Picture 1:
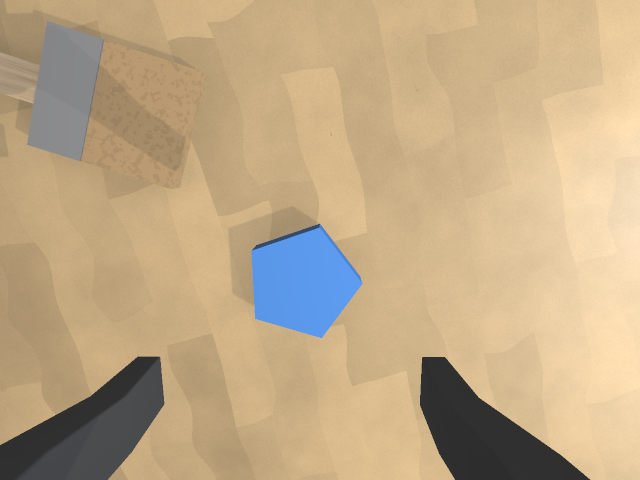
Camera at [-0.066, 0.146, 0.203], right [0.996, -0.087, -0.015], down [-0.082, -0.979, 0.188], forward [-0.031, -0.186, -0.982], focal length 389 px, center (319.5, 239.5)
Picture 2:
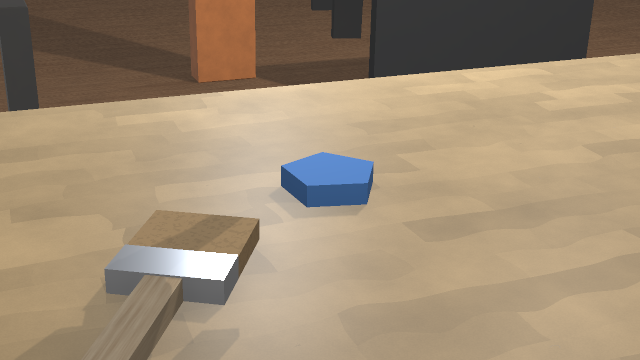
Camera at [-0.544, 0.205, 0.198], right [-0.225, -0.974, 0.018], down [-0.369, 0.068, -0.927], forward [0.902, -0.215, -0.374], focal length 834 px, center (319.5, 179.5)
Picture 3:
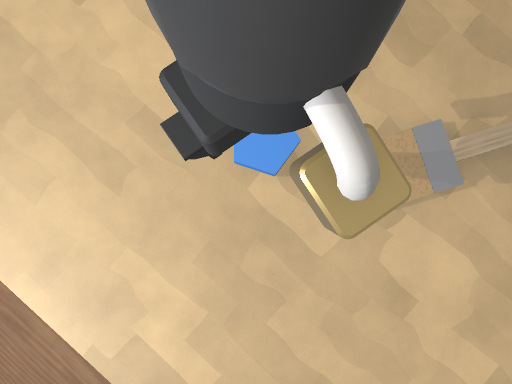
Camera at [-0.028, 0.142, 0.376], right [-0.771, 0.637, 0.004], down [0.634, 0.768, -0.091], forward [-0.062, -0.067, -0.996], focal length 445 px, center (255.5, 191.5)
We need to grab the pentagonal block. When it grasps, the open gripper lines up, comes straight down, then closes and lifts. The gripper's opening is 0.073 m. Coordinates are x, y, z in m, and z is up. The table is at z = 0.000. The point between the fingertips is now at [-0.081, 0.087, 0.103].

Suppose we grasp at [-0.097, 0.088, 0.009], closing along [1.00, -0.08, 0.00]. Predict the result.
A finger hits the pentagonal block on the way in.
